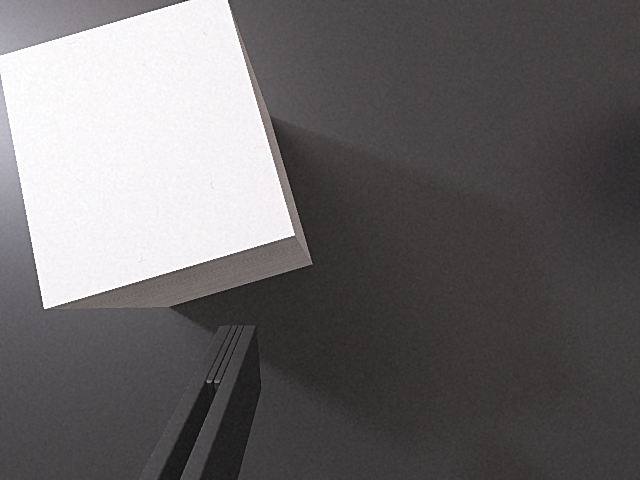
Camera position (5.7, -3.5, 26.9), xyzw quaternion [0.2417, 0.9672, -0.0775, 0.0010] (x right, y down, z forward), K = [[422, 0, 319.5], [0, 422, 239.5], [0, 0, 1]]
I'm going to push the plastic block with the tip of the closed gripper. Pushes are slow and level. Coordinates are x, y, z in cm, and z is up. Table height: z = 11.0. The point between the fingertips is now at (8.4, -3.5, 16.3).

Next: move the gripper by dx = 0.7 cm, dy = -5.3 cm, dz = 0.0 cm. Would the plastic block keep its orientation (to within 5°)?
No.

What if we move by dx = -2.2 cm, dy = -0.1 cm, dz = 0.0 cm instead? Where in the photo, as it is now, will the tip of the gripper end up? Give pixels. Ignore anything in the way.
(316, 310)

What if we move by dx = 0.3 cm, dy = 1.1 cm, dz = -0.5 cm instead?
(253, 401)
